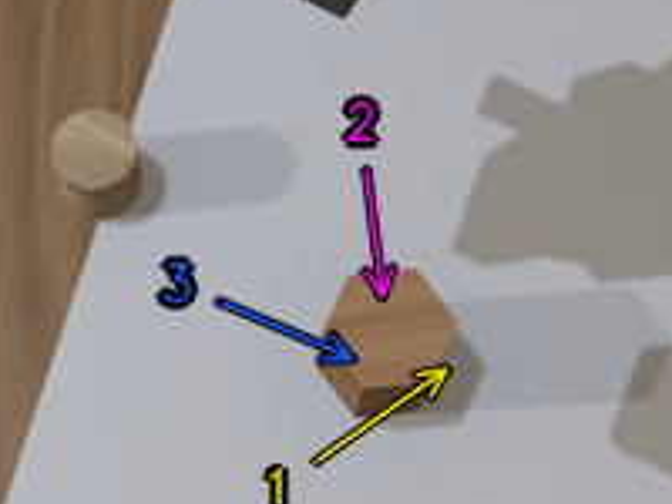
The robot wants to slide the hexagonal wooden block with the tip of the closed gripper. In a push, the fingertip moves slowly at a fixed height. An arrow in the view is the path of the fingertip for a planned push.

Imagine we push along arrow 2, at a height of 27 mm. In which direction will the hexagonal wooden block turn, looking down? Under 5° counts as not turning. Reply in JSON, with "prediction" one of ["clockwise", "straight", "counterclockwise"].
{"prediction": "straight"}
